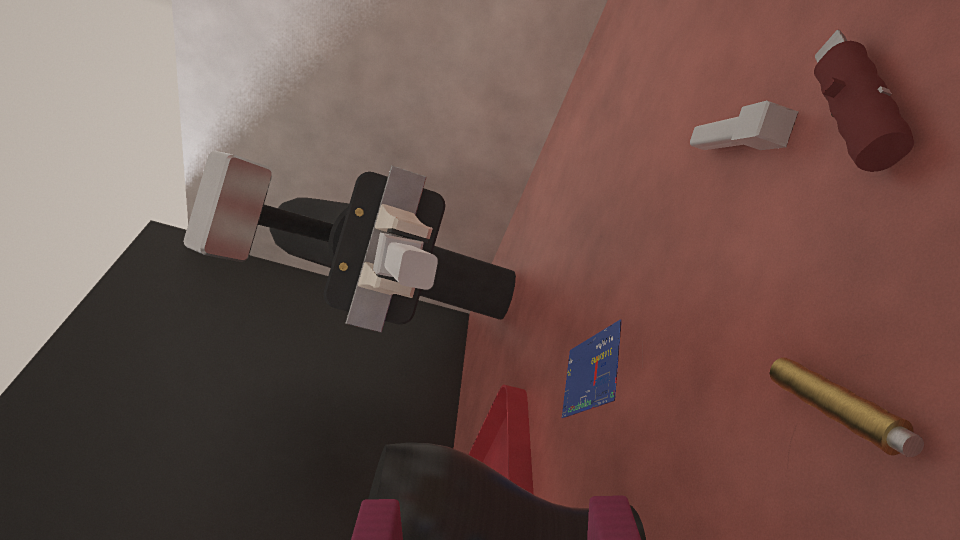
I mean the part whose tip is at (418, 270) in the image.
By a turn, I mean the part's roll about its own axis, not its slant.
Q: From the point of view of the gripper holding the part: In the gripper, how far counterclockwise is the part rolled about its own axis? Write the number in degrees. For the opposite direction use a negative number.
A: -5.4

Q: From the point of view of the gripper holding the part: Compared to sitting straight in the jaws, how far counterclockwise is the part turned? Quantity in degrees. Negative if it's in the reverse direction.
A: -5.4
